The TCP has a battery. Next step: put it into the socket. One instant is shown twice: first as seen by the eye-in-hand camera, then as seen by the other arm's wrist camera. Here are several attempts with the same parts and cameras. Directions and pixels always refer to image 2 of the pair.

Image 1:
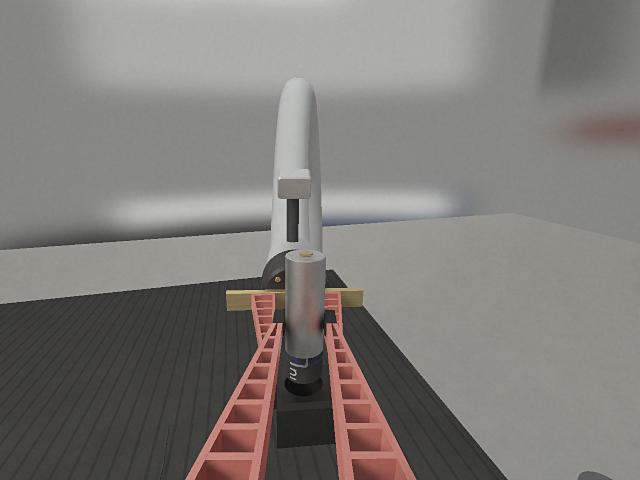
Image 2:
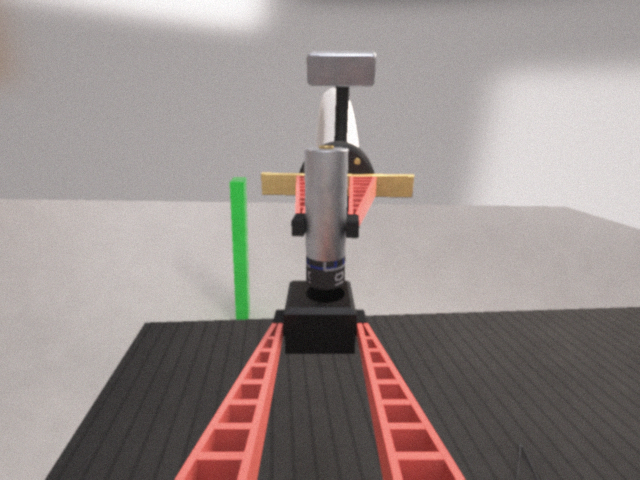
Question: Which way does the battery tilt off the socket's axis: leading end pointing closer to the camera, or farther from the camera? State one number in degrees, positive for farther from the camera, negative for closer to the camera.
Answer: 0.0

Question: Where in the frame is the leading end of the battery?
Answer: (325, 281)

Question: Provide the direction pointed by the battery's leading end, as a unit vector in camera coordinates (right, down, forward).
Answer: [0.00, 0.94, 0.34]

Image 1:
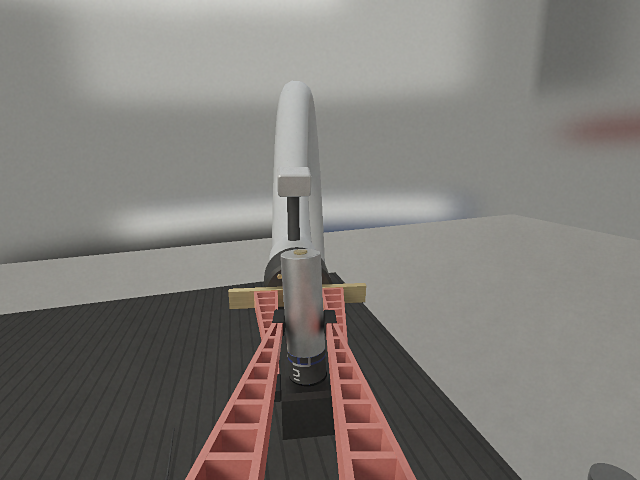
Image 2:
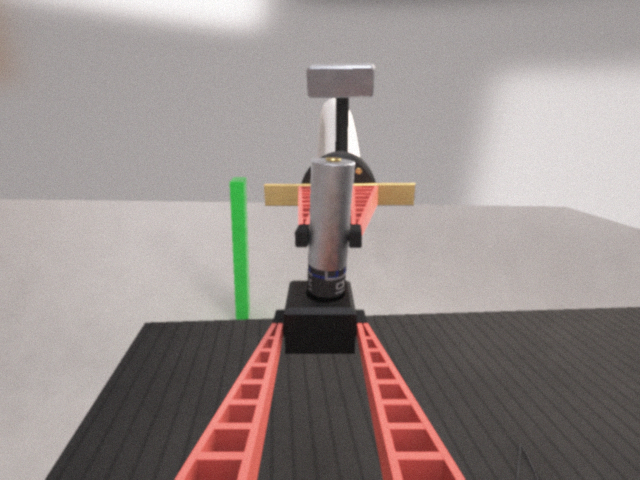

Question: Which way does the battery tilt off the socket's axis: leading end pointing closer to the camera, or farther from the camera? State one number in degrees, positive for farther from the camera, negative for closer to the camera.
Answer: 2.4

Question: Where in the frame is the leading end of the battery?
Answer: (325, 288)

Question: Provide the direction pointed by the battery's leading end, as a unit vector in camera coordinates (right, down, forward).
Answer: [-0.04, 0.93, 0.38]
